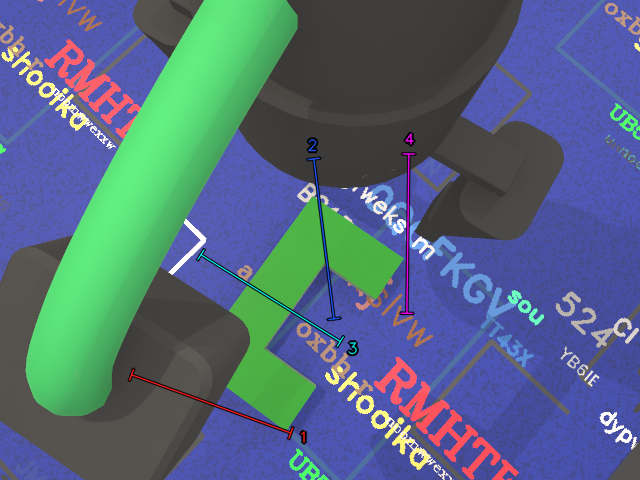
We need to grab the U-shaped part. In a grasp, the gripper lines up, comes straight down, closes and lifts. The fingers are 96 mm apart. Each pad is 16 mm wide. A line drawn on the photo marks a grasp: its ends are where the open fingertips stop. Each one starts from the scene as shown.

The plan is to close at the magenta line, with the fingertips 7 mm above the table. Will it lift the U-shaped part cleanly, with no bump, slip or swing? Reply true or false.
false

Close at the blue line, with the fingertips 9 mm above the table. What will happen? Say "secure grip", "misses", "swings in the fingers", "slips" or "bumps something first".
secure grip

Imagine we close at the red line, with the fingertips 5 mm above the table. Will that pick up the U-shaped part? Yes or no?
No
